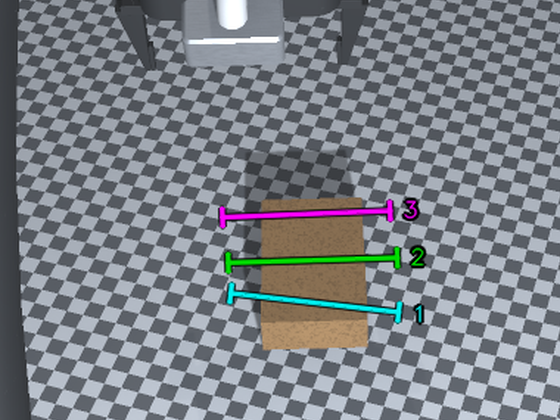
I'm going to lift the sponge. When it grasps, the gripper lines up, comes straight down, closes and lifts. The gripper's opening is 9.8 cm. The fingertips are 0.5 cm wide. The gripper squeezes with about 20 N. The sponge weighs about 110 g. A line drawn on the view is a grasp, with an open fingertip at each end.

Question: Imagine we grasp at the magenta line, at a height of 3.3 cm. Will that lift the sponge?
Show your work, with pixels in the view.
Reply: Open fingertips: (222, 217) and (390, 210)
Way in: clear.
Between the pads: nothing. They close 0.7 cm short of it.
Answer: No
